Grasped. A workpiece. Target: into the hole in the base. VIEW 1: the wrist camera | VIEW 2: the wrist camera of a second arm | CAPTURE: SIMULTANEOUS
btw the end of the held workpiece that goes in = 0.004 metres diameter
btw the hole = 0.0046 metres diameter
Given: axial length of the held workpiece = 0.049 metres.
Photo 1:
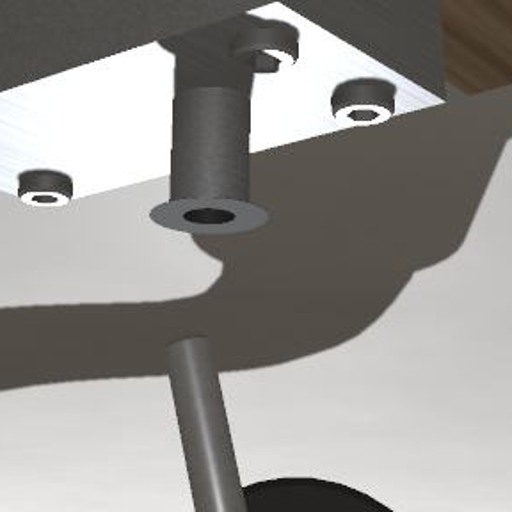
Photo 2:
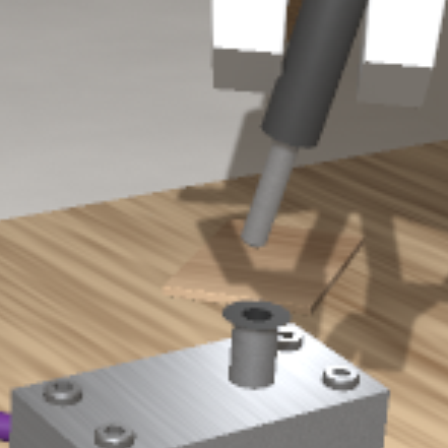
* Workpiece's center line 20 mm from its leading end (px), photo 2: (293, 122)
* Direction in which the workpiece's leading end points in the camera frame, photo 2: [-0.33, 0.88, 0.34]
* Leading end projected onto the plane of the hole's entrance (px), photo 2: (246, 310)
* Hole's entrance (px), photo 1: (209, 215)
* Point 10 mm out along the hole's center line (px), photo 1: (206, 330)
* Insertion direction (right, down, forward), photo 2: [-0.11, 0.92, 0.38]
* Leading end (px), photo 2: (252, 243)
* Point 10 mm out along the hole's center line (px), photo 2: (262, 254)
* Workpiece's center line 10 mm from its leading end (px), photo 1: (210, 460)
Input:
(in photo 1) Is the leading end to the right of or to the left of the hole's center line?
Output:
Left
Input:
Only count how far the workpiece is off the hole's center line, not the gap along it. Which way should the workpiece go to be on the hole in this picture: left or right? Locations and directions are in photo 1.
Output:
right
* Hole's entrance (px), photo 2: (256, 314)
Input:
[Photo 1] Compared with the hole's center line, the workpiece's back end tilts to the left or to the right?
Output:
Right
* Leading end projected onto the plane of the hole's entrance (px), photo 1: (189, 211)
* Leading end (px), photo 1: (186, 338)
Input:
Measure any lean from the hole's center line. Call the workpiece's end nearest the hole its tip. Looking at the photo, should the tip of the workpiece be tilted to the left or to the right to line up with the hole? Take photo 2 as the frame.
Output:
To the right.
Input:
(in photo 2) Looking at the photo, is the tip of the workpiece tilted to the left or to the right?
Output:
To the left.
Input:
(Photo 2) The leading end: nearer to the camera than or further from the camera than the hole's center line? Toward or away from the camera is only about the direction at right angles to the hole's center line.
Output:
Further
